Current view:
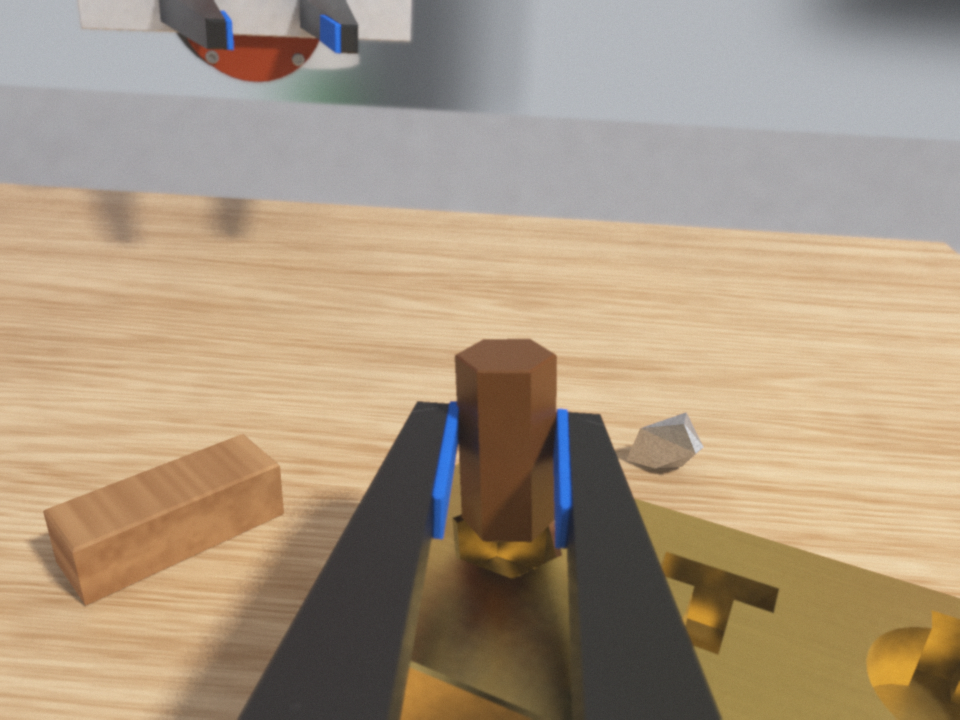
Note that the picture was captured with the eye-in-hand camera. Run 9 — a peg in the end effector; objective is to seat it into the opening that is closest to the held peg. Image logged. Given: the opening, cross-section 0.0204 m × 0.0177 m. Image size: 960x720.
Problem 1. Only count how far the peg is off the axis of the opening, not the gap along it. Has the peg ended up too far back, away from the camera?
Yes
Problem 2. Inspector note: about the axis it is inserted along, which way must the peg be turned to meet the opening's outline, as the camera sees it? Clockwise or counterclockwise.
clockwise
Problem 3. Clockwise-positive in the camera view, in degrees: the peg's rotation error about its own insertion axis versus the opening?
-22°
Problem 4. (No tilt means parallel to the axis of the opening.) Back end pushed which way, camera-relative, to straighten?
Toward the camera.
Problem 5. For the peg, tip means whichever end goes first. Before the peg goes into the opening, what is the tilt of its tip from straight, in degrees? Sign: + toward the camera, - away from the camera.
+6°
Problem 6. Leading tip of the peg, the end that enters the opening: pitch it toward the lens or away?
Away
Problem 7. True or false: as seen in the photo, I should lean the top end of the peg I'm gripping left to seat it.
False
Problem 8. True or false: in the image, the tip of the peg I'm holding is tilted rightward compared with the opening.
True
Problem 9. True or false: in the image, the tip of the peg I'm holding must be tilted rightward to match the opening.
False
